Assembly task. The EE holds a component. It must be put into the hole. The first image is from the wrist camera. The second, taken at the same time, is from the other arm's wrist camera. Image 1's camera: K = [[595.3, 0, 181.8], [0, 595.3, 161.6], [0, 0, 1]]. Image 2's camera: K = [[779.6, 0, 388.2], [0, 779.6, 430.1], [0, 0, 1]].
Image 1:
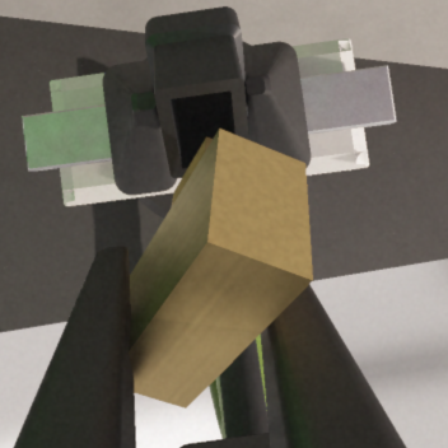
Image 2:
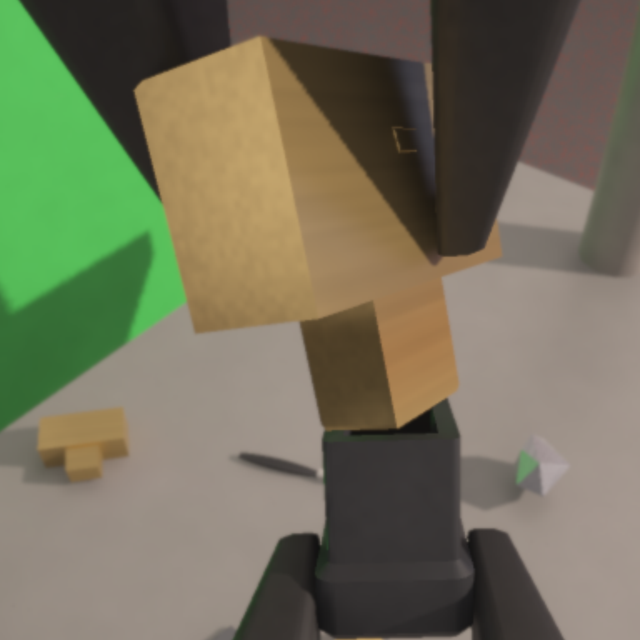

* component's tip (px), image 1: (213, 172)
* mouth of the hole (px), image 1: (205, 131)
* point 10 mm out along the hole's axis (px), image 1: (209, 169)
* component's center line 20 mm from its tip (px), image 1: (203, 257)
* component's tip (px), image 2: (394, 409)
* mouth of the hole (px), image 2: (390, 416)
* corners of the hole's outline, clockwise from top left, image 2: (349, 401), (430, 399), (438, 433), (343, 435)
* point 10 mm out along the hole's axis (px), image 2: (388, 333)
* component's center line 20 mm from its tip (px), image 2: (359, 226)
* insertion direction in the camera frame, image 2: [0.03, 0.96, 0.27]
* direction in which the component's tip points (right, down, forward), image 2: [0.18, 0.95, 0.25]
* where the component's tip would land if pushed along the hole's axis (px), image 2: (394, 433)
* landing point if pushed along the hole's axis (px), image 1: (211, 162)
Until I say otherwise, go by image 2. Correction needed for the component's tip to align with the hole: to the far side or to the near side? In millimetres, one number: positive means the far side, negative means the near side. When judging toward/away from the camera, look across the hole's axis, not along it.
7.5
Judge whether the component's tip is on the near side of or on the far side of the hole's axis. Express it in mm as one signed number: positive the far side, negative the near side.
-7.5
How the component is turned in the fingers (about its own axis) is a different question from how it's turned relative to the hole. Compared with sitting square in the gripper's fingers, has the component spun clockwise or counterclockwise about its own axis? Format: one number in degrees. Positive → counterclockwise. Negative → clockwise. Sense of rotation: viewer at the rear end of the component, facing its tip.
-25.7
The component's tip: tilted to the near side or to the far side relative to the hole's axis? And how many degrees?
1.0° to the near side
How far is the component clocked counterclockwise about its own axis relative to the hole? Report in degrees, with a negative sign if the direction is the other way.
-30.4
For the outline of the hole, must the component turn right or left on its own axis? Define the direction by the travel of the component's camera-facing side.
right
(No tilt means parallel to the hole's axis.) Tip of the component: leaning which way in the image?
Right
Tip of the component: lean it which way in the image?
Left
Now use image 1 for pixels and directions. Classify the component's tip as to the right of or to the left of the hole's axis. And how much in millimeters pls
0.5 mm right
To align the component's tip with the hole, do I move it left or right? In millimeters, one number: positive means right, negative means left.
-0.5
